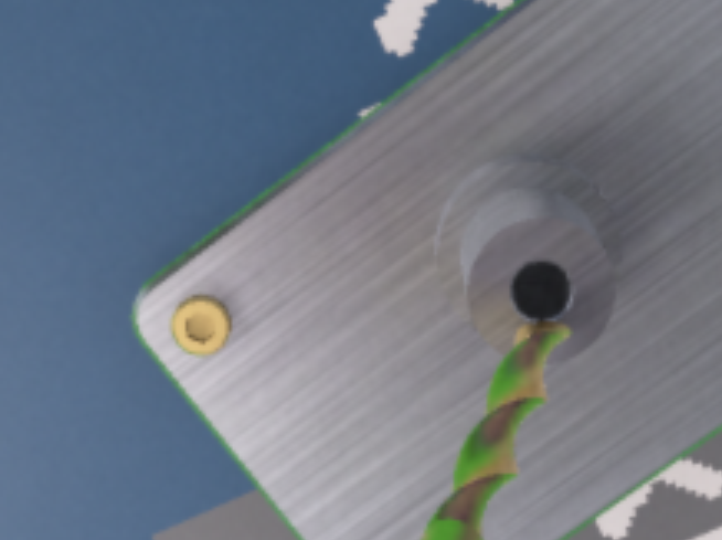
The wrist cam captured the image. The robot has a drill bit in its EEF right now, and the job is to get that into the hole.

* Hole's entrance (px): (541, 291)
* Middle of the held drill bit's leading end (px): (543, 333)
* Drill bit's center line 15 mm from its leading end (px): (505, 424)
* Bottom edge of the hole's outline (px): (541, 321)
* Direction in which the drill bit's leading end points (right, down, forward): [0.23, -0.55, 0.81]
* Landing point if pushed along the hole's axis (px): (541, 327)
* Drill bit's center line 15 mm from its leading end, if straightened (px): (557, 377)
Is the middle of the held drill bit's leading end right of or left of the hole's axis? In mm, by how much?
0.0 mm
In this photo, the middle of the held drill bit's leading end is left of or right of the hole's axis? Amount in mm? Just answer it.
0.0 mm
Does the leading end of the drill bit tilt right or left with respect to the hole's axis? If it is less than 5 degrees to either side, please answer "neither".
Right
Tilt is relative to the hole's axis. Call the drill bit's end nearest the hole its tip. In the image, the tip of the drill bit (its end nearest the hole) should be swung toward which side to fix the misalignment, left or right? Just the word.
left
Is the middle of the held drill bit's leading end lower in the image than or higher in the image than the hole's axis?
Lower
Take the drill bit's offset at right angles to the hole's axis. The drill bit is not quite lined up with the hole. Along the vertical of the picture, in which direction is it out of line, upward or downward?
Downward
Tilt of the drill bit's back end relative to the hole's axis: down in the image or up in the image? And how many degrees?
14 degrees down
